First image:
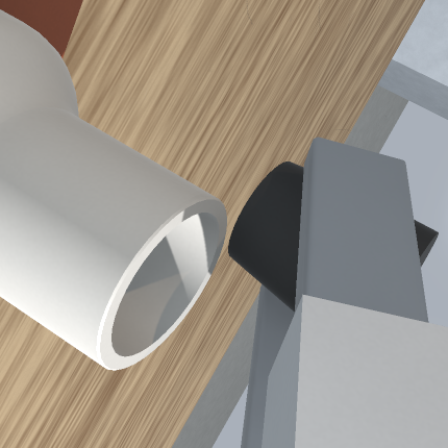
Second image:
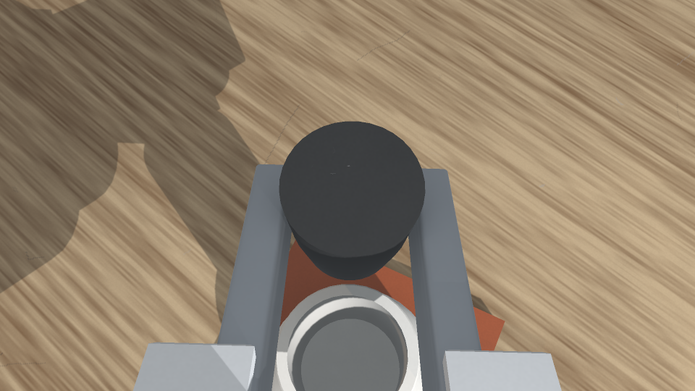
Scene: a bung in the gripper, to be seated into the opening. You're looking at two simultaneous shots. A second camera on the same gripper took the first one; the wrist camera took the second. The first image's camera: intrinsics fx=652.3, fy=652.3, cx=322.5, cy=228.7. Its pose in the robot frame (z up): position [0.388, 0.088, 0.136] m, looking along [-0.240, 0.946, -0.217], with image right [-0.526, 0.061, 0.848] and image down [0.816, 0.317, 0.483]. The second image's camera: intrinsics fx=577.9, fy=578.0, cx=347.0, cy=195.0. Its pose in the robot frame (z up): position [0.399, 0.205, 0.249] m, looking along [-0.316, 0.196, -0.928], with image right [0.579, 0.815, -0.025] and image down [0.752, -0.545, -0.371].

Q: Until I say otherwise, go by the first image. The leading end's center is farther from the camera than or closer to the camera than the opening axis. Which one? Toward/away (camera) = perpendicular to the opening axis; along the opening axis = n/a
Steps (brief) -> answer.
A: Leading end at (262, 210), opening at (169, 284)
Gap along the axis ≈ 0.7 mm
Pushed straight in, it lands at (260, 209)
Its miss has a component of 37.1 px farther from the camera
Scale that way ≈ 1.56 px/mm
Offset = 37.1 / 1.56 = 23.8 mm
Answer: Farther

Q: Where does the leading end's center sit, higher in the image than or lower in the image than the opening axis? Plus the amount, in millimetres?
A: Higher, 23.9 mm

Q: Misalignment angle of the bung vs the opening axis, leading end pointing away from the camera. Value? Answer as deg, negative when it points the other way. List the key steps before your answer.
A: If it were straight, the bung would be seen about 72° from end-on
It's seen about 73° from end-on
Its tail end leans 73 - 72 = 1° farther from the camera, so its leading end points closer to the camera
Answer: -1
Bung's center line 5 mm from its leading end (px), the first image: (279, 221)
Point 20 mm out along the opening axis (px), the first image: (252, 337)
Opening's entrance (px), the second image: (347, 355)
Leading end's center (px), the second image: (349, 235)
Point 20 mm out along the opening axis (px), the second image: (345, 345)
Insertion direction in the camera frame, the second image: [0.02, 0.37, 0.93]
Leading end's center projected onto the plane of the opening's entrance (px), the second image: (349, 235)
